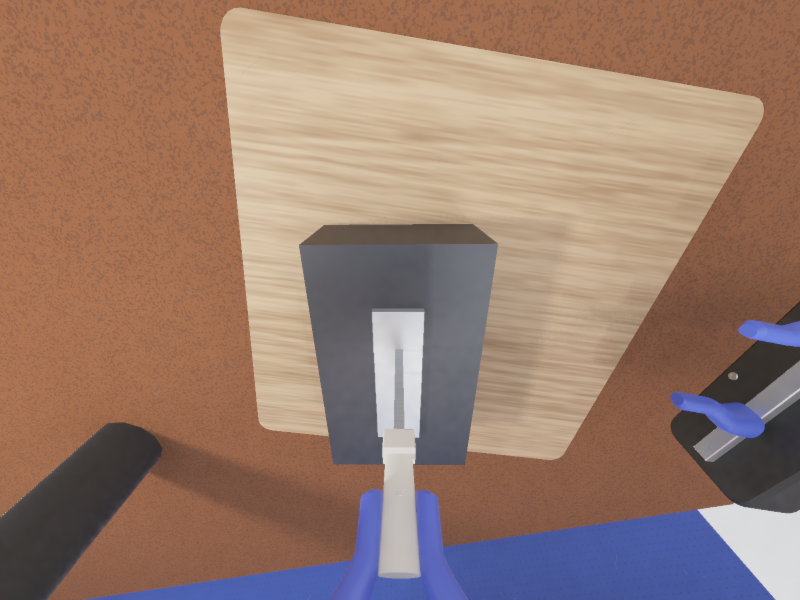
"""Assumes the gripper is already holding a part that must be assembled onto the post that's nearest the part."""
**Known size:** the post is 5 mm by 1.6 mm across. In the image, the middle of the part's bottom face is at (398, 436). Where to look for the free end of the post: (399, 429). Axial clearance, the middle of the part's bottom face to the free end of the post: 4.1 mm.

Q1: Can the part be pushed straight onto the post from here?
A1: Yes. It's lined up and straight, so push it straight on.
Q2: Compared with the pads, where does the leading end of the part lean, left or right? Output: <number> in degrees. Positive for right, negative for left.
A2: 0
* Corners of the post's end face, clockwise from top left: (393, 427), (404, 428), (404, 430), (393, 430)
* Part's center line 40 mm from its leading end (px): (399, 543)
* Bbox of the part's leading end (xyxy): [383, 428, 414, 444]
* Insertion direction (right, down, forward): [0.02, -0.44, 0.90]
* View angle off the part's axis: 51 deg
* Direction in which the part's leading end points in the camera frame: [0.01, -0.44, 0.90]
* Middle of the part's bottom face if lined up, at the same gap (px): (399, 436)
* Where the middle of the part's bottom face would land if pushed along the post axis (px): (398, 429)
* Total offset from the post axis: 0 mm
